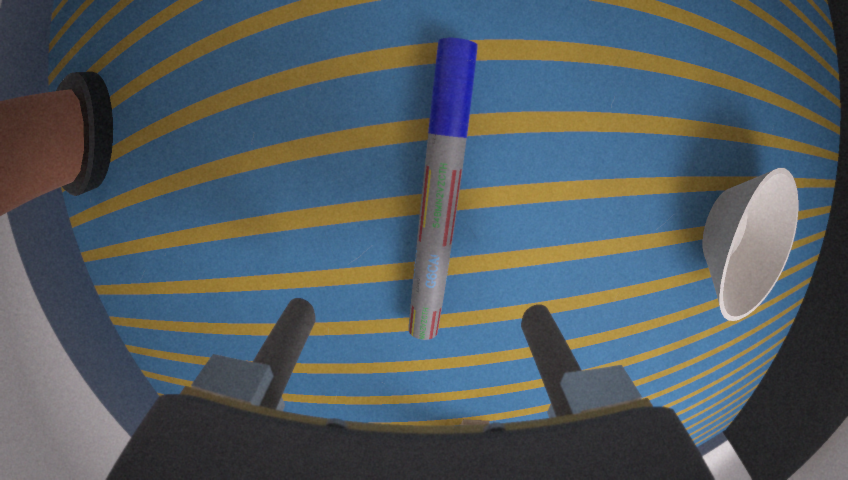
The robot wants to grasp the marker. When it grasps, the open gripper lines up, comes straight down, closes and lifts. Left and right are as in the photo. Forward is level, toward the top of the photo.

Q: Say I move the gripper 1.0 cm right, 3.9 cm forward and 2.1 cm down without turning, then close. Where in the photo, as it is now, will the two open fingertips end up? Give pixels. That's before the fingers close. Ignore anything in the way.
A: (338, 205) and (541, 212)

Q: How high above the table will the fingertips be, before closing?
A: 1.9 cm

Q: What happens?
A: The fingers miss it, and close on air.

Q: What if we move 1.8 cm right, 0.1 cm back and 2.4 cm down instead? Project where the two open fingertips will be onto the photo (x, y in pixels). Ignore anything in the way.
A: (367, 286) and (542, 289)

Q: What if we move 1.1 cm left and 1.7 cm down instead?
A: (305, 291) and (489, 297)

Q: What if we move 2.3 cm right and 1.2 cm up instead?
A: (365, 335) and (582, 333)
